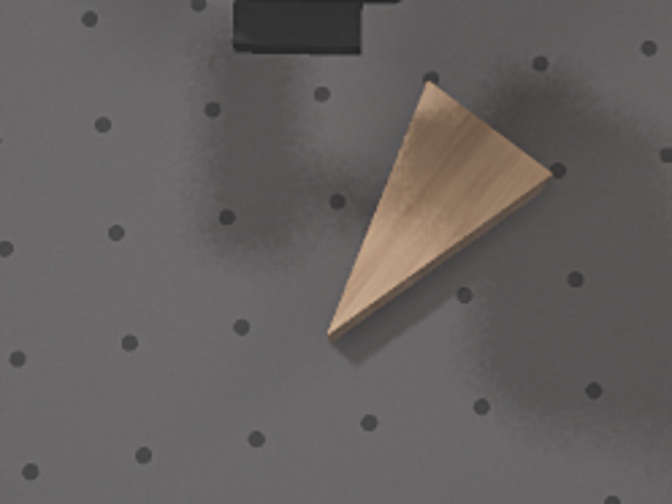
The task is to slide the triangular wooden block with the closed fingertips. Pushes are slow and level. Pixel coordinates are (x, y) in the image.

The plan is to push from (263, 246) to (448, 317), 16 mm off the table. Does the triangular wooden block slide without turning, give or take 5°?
No.
